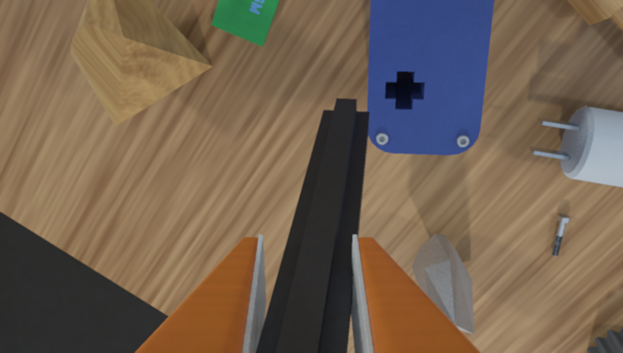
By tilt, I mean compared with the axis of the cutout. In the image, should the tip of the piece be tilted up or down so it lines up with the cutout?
down
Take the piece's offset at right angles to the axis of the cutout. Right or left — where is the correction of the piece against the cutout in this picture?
Right
